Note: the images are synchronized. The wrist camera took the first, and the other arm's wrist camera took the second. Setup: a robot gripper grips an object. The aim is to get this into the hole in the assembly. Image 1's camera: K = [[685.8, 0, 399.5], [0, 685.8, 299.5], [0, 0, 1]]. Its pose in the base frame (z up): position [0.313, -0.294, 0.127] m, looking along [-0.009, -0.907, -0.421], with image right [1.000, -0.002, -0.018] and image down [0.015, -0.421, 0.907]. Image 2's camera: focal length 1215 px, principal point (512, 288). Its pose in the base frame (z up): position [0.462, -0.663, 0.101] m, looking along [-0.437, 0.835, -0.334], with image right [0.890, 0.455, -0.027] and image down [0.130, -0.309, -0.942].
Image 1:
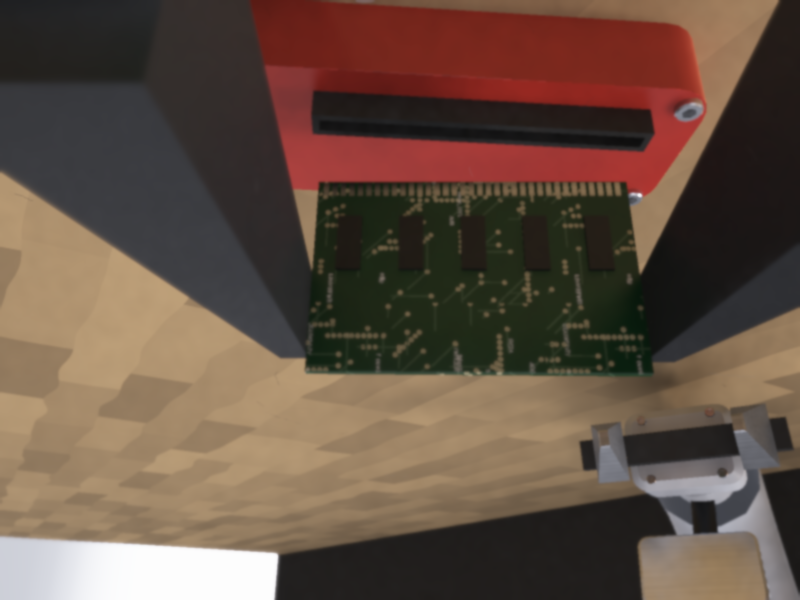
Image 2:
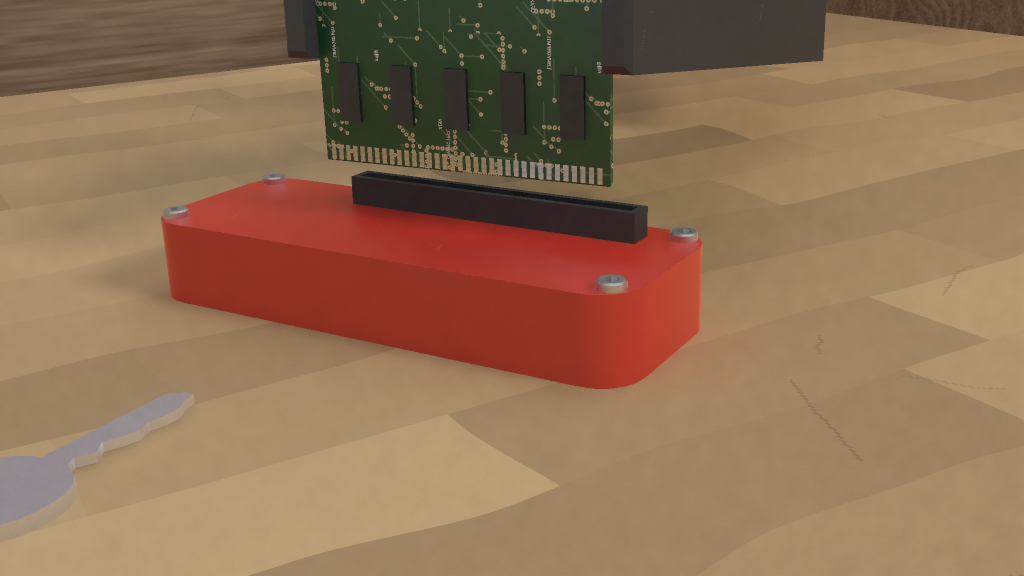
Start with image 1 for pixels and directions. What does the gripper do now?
Turn the object 5° clockwise, as seen from its back end. Move the object 3 mm right and 10 mm toward the camera. Then guide it straight in.
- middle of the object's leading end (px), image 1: (471, 183)
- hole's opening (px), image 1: (482, 134)
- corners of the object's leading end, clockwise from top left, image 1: (325, 181), (620, 181), (618, 185), (325, 184)
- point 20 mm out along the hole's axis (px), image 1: (485, 208)
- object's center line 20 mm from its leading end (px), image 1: (474, 258)
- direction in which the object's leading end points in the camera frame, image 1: [0.01, -0.91, 0.41]
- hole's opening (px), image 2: (491, 190)
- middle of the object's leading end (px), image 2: (463, 171)
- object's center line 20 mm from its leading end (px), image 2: (459, 84)
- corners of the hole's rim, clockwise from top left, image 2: (360, 175), (368, 172), (638, 206), (631, 210)
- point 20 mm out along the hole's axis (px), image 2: (488, 106)
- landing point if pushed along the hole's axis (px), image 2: (464, 200)
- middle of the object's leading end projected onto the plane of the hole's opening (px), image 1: (470, 160)
